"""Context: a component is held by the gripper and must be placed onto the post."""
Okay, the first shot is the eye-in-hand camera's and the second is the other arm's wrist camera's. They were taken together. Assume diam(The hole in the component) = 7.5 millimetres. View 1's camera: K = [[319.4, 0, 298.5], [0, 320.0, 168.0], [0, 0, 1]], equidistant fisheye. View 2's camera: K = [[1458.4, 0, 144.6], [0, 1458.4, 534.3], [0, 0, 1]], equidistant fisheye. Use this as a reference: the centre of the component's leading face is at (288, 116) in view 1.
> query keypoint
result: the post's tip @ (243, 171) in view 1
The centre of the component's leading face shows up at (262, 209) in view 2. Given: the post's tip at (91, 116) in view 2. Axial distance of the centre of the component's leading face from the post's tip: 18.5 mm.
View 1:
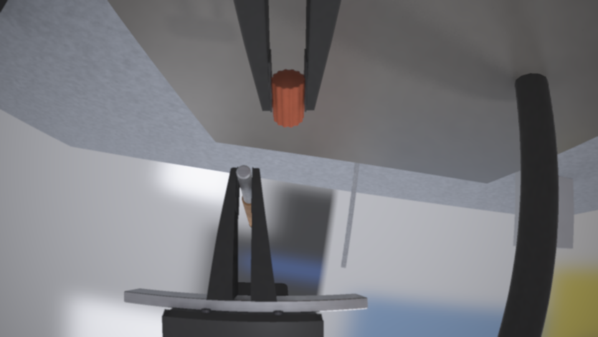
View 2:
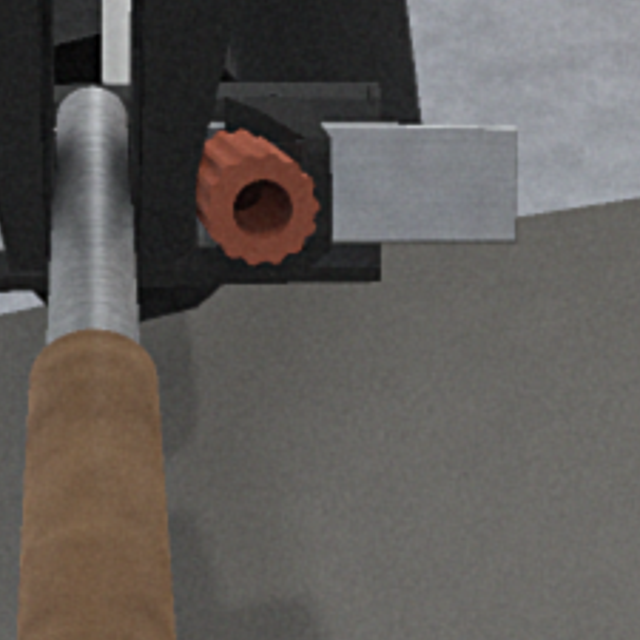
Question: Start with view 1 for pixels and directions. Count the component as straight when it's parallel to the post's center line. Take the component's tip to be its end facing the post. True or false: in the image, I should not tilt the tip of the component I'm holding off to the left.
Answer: False
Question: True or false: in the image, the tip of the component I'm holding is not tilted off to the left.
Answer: True
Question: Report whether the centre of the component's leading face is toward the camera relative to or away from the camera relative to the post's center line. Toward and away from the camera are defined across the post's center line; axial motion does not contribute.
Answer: away
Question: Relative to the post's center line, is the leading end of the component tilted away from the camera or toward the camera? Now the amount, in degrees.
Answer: toward, 17°
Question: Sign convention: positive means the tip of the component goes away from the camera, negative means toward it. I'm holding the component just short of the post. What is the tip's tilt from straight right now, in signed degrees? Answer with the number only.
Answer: -17
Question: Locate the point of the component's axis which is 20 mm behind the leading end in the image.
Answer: (288, 82)
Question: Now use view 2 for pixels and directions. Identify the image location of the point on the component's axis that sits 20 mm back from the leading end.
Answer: (235, 182)
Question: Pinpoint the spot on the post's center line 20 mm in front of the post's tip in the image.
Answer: (91, 48)
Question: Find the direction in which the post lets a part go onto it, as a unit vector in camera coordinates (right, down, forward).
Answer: [0.03, 0.64, -0.77]
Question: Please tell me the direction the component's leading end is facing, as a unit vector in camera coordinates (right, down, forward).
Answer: [0.11, 0.39, -0.91]
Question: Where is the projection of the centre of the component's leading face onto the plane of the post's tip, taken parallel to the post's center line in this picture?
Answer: (279, 285)
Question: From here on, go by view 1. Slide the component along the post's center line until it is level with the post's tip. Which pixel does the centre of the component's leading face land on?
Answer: (286, 134)
